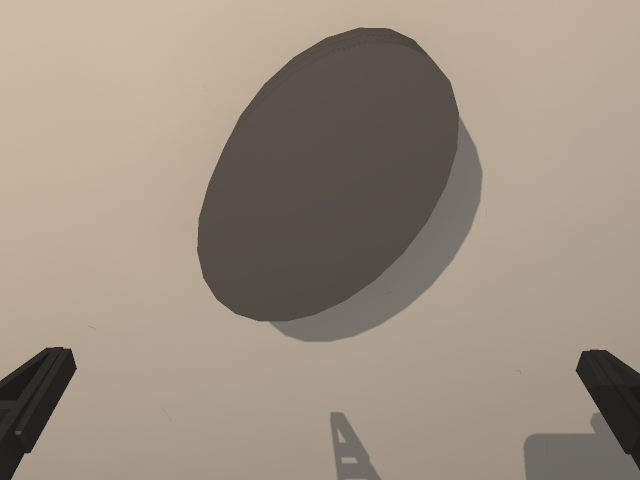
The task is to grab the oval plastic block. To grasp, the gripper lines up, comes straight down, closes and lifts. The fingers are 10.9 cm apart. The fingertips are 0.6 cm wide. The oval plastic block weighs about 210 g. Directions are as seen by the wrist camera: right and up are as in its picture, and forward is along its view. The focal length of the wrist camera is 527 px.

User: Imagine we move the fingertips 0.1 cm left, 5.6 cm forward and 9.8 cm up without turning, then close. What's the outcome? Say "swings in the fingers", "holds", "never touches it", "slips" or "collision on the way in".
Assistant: never touches it

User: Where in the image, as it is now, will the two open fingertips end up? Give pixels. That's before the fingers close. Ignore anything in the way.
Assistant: [153, 13] and [491, 17]
